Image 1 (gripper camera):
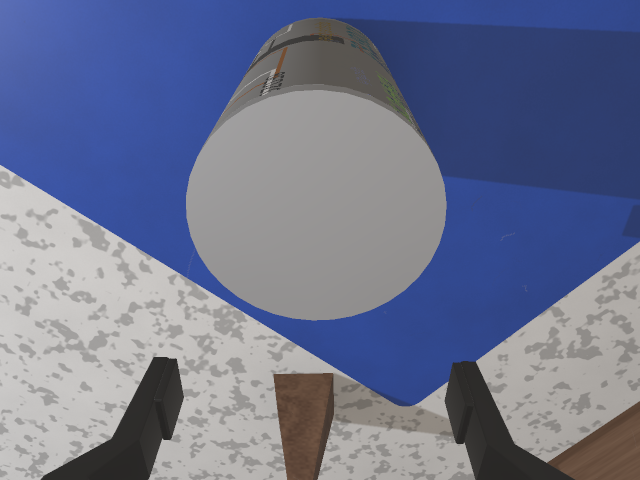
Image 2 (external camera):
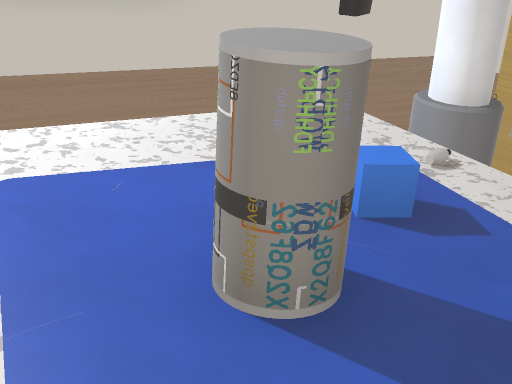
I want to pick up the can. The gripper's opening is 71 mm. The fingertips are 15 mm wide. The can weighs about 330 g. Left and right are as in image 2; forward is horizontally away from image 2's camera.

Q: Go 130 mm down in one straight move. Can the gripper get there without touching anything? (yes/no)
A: no
